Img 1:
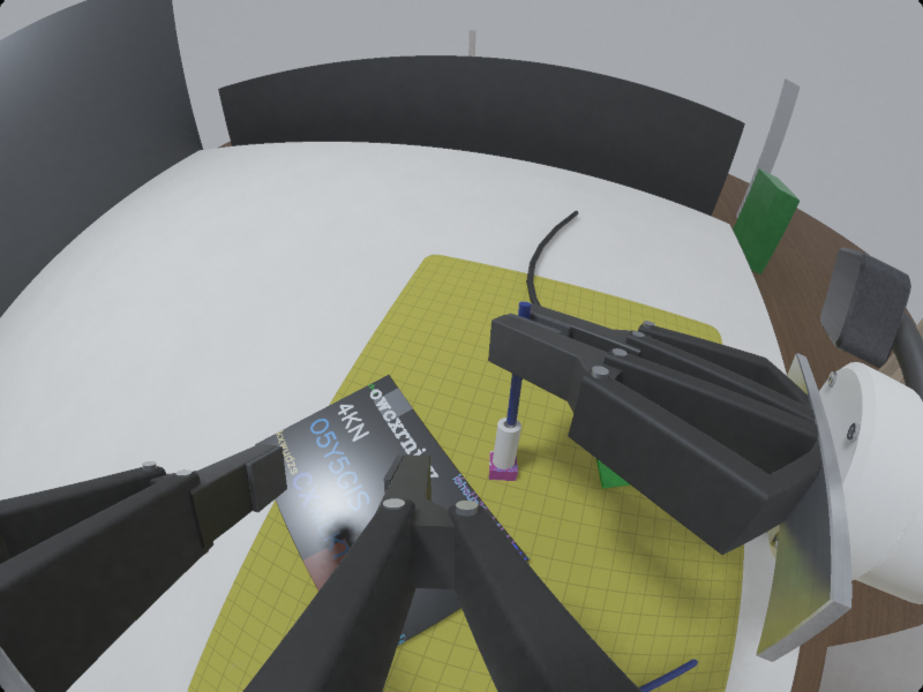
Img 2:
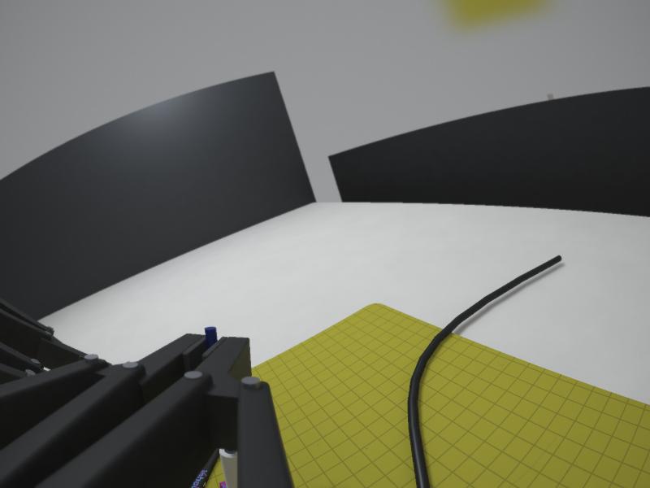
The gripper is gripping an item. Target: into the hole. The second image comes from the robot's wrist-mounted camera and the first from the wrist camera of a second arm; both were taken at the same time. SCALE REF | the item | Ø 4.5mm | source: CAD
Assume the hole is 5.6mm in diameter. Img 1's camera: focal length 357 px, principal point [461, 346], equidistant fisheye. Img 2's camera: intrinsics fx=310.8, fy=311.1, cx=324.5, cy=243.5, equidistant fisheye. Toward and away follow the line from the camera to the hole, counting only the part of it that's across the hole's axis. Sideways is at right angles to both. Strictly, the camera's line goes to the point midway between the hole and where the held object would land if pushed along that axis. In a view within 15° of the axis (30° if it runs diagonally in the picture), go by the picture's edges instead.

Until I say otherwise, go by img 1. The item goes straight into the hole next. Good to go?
No. Tilt the item's back end 2.1 degrees away from the camera, pivoting on its tip. Shift the item 0.6 mm left. Then slide it straight in.
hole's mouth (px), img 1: [509, 424]
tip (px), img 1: [511, 424]
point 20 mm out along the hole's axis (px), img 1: [515, 386]
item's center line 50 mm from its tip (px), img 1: [523, 321]
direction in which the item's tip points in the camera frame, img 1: [-0.02, 0.88, 0.48]
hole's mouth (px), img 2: [231, 449]
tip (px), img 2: [230, 450]
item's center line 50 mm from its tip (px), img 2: [212, 345]
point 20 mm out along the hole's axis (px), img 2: [225, 412]
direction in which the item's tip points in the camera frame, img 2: [0.04, 1.00, 0.01]
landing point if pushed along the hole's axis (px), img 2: [230, 450]
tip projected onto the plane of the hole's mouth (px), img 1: [511, 424]
